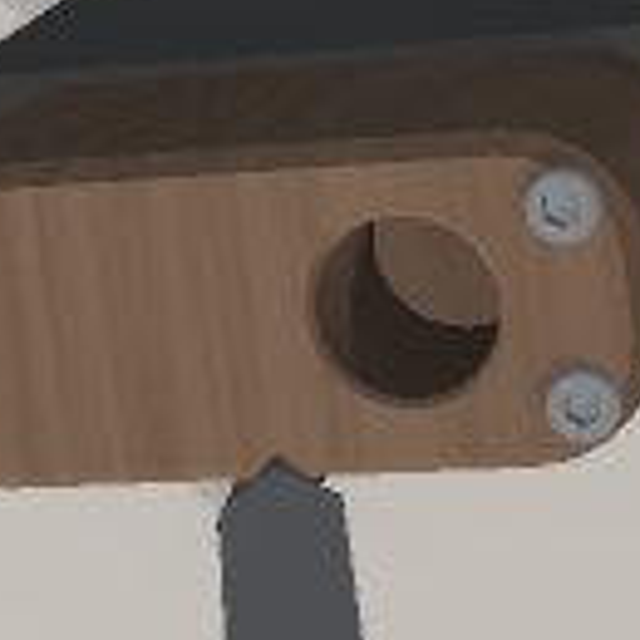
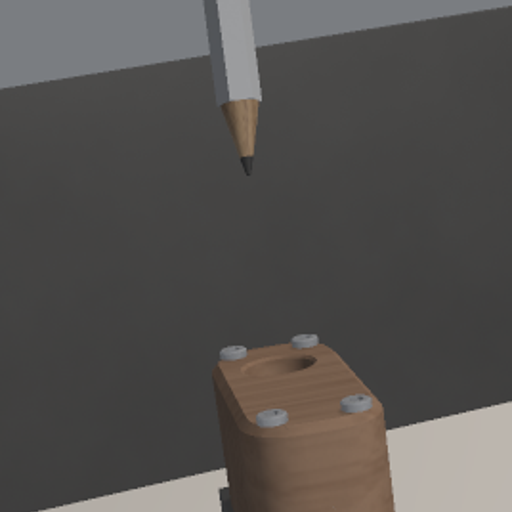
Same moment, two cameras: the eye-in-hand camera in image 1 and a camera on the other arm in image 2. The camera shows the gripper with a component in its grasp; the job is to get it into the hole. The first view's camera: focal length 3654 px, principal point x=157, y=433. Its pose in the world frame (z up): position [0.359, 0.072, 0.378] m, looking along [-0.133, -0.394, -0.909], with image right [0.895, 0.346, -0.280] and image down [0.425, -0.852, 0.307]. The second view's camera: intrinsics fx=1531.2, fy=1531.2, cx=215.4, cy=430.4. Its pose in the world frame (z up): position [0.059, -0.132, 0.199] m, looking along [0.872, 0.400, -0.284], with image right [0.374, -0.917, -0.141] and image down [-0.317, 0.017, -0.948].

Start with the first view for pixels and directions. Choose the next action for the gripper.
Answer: Tilt the component's tail end 16.3° left, pivoting on its leading end. Then slide it straight in.
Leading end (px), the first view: x=277, y=461
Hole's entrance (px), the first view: x=405, y=310
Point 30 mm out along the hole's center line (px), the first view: x=307, y=433
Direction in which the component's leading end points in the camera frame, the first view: [0.00, -0.32, 0.95]
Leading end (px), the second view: x=248, y=175
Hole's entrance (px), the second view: x=278, y=364
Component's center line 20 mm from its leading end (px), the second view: x=235, y=72
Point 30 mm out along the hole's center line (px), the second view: x=258, y=217
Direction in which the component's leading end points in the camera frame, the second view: [0.13, 0.99, 0.00]
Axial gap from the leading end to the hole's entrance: 38.3 mm
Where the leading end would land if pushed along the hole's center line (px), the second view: x=274, y=365
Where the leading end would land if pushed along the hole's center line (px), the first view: x=406, y=299
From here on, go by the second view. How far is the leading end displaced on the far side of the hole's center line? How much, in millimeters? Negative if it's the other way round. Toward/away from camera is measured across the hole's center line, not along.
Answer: +0.1
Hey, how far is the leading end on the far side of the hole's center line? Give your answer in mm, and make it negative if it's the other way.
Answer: +0.1
